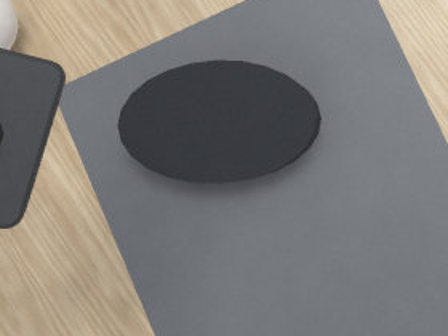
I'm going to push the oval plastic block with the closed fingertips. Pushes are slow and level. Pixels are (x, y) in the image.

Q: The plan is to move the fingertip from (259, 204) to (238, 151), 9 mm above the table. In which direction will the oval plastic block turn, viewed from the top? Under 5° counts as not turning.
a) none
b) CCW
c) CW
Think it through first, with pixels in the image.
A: In the image, it goes mostly up.
The center of mass is at (222, 122).
The push's line passes through the center of mass.
Pushing up, through the center of mass, slides it with almost no turn.
Answer: a
